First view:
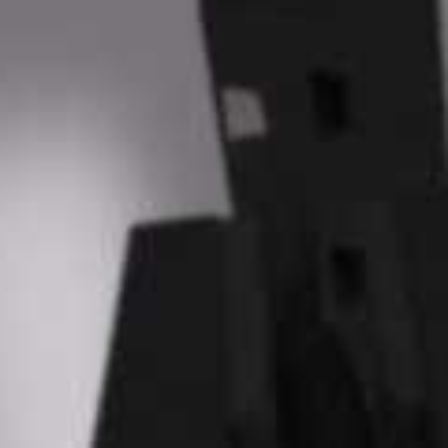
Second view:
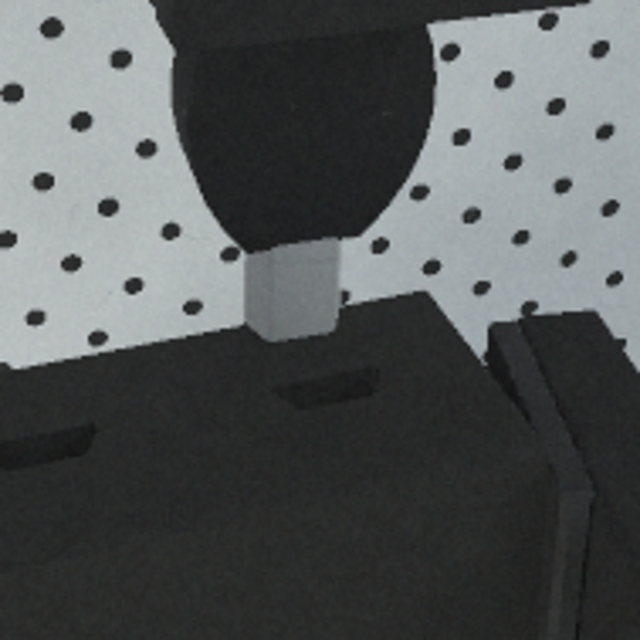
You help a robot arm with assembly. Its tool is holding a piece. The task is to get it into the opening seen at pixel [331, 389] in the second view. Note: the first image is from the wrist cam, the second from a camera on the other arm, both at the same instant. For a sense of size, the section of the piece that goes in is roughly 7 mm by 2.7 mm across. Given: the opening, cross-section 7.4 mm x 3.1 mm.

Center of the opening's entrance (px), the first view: x=331, y=104
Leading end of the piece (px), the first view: x=243, y=119
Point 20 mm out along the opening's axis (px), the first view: x=355, y=267
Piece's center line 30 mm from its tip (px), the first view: x=310, y=370
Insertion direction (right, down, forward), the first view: [-0.09, -0.51, 0.86]
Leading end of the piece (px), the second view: x=296, y=325
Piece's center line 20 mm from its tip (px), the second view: x=302, y=77
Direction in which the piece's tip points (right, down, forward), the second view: [0.02, 0.87, 0.50]
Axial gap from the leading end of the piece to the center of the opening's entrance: 0 mm
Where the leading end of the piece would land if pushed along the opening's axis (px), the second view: x=296, y=330
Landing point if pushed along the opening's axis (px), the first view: x=243, y=116
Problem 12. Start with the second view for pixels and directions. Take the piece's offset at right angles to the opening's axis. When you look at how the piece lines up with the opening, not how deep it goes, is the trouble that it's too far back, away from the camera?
Yes
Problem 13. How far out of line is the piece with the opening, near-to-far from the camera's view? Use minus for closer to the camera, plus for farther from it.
+7 mm
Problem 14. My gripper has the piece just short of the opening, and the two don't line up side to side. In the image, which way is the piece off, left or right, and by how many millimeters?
Left, 2 mm
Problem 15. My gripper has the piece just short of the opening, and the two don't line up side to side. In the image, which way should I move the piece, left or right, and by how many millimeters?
Right, 2 mm
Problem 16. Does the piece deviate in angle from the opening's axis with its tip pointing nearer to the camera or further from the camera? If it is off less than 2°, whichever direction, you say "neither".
Further
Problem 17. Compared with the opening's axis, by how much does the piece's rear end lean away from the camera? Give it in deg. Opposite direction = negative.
-6
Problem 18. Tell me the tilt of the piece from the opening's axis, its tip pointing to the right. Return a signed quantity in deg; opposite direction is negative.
-3
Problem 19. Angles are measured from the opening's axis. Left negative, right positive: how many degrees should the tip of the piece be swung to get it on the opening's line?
3°
